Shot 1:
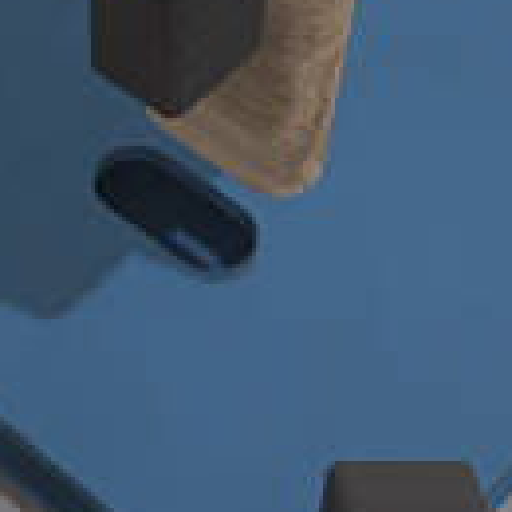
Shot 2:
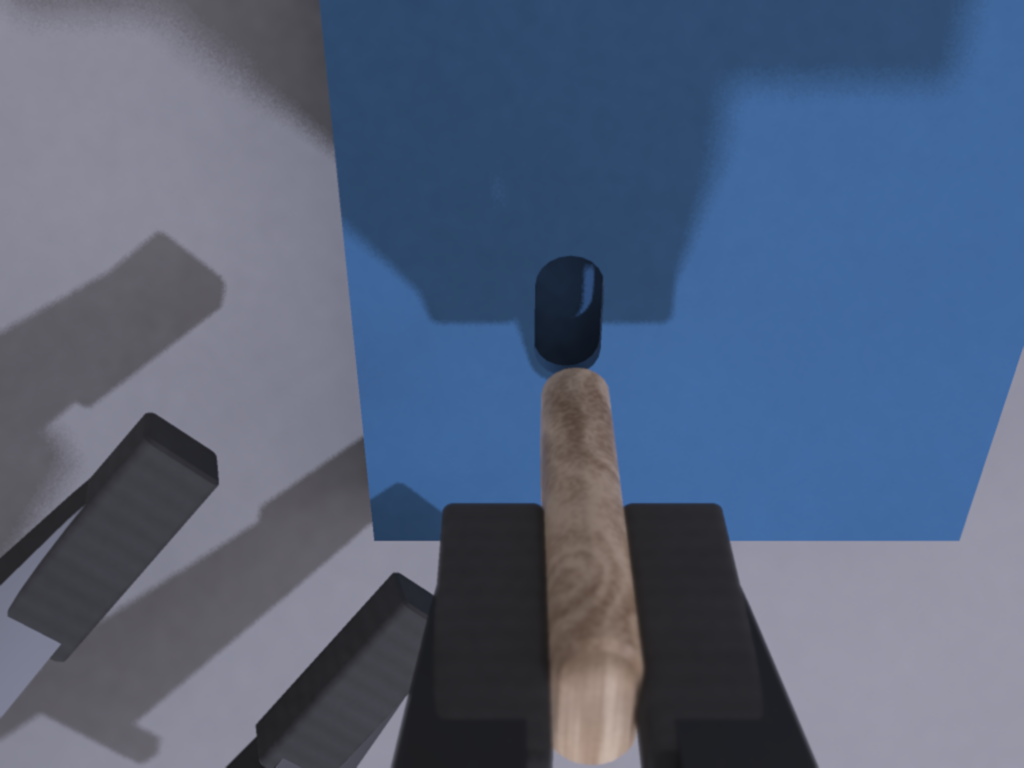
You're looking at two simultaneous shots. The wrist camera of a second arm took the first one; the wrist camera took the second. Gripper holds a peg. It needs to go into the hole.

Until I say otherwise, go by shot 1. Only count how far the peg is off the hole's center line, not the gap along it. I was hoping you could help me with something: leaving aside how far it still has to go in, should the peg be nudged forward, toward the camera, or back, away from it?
back
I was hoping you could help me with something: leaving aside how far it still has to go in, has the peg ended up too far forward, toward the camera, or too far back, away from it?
forward
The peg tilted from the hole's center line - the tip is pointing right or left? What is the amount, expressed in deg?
0 degrees
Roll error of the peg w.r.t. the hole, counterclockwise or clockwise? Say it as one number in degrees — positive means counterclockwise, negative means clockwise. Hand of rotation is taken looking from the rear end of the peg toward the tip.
0
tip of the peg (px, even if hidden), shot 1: [231, 136]
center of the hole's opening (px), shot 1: [173, 206]
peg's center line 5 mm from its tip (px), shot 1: [235, 99]
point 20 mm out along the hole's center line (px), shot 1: [183, 72]
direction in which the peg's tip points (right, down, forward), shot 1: [0.04, 0.56, 0.83]
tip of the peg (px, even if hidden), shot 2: [573, 423]
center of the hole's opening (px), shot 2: [568, 317]
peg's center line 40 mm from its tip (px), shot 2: [592, 676]
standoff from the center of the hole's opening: 15.7 mm
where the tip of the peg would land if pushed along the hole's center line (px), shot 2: [568, 354]
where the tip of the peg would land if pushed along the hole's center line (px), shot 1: [220, 237]
